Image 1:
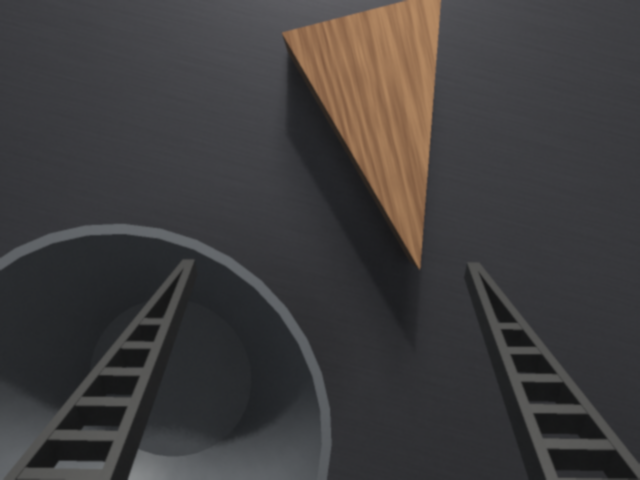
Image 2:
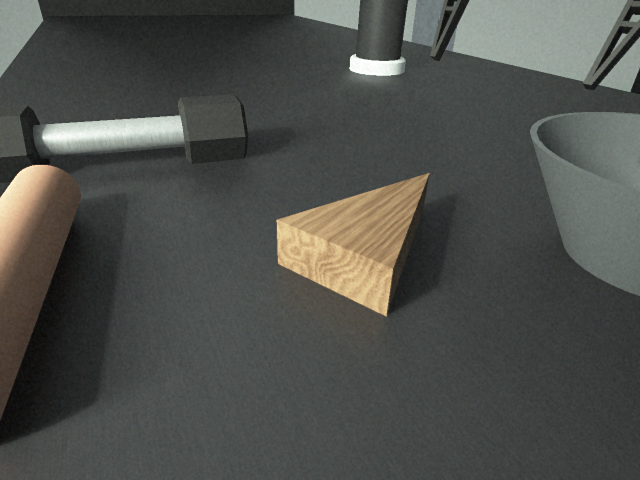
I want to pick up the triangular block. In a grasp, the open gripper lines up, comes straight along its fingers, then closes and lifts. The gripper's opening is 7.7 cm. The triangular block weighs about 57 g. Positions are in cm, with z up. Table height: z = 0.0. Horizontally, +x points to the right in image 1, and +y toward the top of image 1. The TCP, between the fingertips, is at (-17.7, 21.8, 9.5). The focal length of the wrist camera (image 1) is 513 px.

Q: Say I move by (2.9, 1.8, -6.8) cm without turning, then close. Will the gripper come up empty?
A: Yes.
